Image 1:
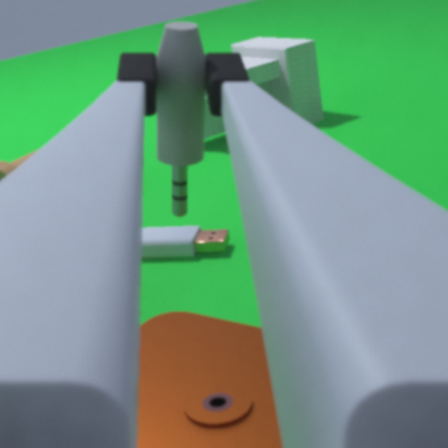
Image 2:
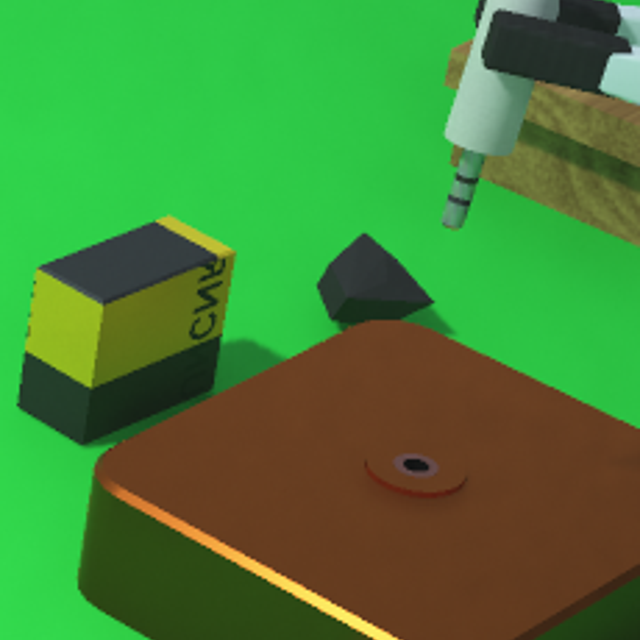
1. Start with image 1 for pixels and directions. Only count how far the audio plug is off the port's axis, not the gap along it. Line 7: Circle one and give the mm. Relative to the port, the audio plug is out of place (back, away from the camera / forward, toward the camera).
Back, away from the camera, 2.5 mm

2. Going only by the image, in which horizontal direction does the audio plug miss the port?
Leftward

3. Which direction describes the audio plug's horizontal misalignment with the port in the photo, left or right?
Left

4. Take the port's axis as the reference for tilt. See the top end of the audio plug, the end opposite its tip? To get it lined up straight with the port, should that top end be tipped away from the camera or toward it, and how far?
Away from the camera, 7.2 degrees.

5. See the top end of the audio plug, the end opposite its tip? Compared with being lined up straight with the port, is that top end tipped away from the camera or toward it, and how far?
Toward the camera, 7.2 degrees.

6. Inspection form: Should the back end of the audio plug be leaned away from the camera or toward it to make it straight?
The back end should be leaned 7.2° away from the camera.

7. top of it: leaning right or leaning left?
right

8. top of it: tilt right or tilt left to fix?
left
